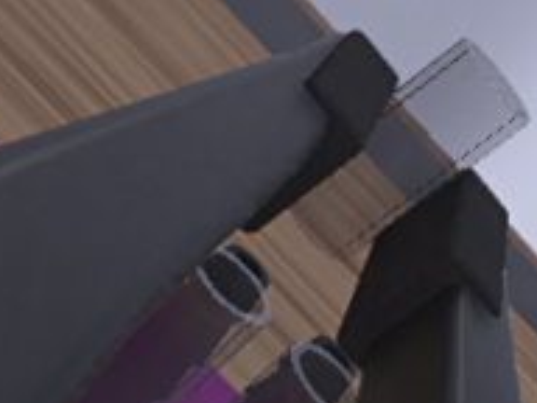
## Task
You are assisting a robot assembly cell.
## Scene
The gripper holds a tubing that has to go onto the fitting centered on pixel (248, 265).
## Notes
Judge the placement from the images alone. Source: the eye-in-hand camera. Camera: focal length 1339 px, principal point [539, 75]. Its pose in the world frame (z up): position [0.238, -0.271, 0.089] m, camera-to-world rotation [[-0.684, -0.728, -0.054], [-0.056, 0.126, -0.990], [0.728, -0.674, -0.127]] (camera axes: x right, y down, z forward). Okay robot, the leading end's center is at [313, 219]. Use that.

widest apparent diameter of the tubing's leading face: 105 px
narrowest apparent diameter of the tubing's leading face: 33 px
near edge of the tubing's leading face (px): [301, 231]
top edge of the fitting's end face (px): [228, 245]
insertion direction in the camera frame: [-0.73, 0.67, 0.13]
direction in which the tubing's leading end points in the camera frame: [-0.79, 0.60, 0.11]
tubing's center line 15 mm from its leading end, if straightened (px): [407, 132]
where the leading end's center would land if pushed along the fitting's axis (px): [232, 295]
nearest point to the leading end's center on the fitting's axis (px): [324, 193]
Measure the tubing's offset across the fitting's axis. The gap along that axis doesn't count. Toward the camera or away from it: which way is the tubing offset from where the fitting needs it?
Toward
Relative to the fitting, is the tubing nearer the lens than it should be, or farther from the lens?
Nearer
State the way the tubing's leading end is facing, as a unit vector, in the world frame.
[0.10, 0.01, -1.00]
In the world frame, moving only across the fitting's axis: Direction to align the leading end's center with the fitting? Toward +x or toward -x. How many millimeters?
1.2 mm +x
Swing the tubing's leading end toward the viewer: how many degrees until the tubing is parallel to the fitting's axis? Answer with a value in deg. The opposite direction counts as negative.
0
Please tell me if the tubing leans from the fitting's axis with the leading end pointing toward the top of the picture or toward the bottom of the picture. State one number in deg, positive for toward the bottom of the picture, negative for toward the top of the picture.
-6
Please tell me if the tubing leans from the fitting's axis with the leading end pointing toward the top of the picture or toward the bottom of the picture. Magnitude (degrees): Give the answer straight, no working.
6° up
